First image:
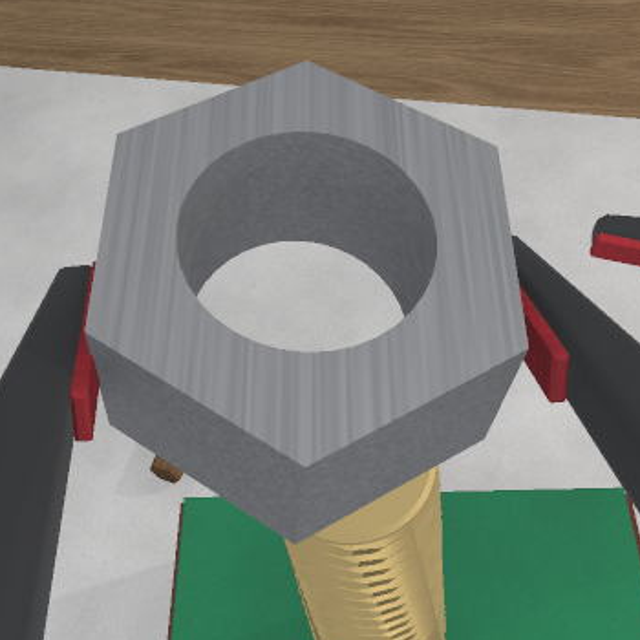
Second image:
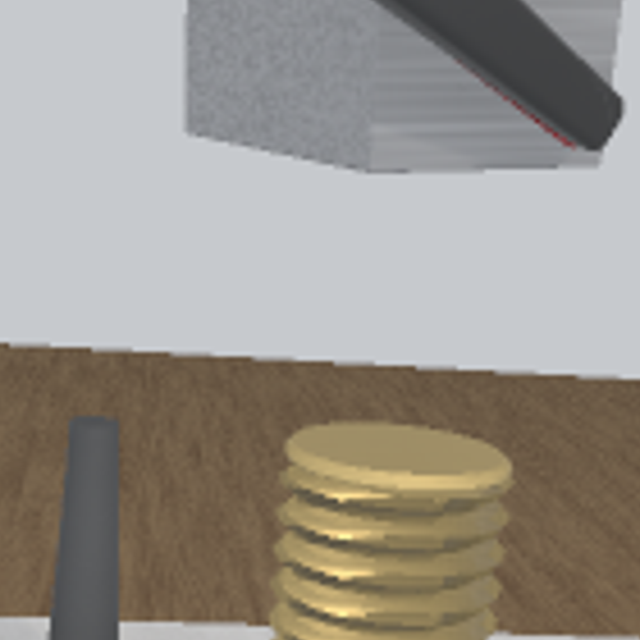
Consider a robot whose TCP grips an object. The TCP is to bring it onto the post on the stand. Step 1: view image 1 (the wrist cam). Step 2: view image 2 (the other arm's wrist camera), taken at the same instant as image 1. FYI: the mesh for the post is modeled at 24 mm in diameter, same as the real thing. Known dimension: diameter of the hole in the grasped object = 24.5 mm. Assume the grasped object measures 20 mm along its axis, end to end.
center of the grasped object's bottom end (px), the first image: (297, 334)
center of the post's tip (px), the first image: (348, 454)
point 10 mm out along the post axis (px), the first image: (342, 417)
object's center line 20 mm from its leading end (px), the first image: (306, 234)
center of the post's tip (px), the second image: (398, 447)
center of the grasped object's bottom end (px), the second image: (400, 129)
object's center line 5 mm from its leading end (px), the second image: (404, 78)
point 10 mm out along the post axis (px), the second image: (407, 350)
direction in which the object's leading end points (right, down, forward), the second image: [-0.04, 0.93, 0.36]
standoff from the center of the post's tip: 31.7 mm
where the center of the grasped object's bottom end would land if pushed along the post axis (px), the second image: (372, 439)
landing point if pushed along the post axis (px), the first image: (325, 465)
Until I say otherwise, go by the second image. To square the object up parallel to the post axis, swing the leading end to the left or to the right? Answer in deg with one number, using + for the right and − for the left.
-1
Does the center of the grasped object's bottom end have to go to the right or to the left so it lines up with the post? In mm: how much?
right, 2.7 mm
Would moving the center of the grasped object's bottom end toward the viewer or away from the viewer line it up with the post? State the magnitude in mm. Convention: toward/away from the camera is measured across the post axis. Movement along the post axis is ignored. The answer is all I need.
toward, 2.2 mm
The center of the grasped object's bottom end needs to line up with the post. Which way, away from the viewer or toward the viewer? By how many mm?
toward, 2.2 mm
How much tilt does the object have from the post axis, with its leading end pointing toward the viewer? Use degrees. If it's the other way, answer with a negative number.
-10
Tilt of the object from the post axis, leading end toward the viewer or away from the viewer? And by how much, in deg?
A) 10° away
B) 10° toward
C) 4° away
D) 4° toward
A
